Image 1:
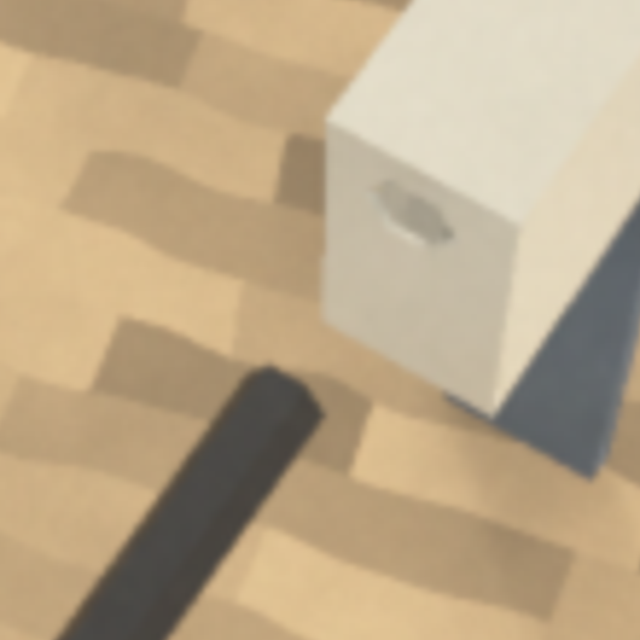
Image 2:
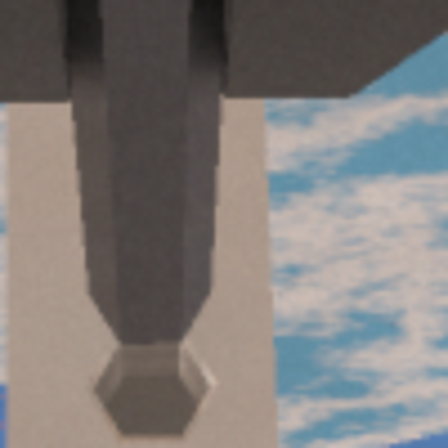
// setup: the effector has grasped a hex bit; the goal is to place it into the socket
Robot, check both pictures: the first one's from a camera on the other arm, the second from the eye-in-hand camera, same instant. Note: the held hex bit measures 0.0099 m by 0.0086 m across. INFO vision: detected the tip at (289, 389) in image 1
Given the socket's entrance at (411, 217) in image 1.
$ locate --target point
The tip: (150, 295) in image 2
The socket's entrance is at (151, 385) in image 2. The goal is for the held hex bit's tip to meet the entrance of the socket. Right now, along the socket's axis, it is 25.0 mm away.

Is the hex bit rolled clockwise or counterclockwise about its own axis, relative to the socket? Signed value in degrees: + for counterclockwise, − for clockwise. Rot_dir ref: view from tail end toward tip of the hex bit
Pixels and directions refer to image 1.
0
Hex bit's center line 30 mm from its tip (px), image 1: (132, 610)
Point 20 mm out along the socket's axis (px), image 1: (314, 354)
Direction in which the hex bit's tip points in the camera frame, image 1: [0.53, -0.78, 0.34]
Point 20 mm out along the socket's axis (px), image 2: (150, 315)
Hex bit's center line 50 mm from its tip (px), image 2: (145, 30)
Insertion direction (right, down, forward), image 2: [-0.06, 0.37, 0.93]
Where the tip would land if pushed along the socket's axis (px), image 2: (152, 385)
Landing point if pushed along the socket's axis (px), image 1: (411, 217)
